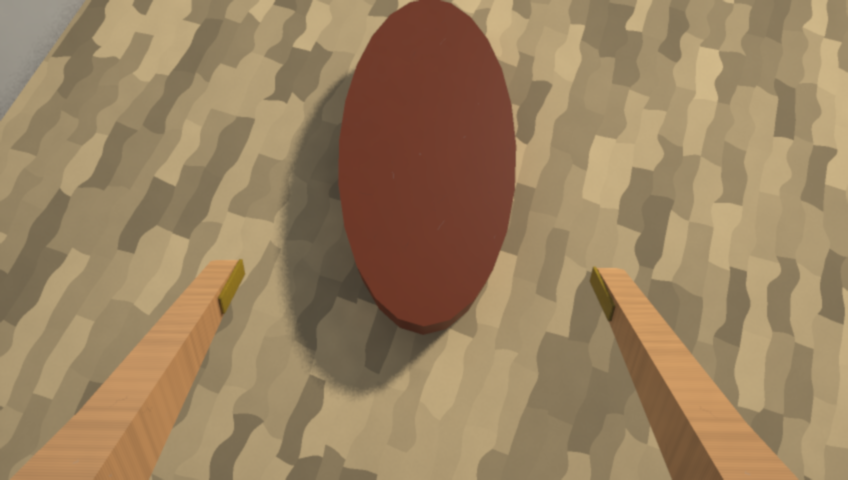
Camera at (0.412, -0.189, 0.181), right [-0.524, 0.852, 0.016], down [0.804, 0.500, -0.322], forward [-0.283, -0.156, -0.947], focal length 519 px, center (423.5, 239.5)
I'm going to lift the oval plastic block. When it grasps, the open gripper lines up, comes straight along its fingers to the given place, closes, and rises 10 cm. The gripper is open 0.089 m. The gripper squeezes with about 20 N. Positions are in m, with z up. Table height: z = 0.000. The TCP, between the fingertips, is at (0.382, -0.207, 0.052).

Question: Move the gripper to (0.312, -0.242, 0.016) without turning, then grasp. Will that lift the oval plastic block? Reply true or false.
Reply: true

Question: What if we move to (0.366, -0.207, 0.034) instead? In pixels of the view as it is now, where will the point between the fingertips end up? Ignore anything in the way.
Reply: (445, 243)

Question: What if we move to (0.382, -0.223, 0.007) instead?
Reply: (377, 281)

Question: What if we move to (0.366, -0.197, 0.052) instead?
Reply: (482, 241)

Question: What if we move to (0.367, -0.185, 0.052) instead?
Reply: (519, 266)
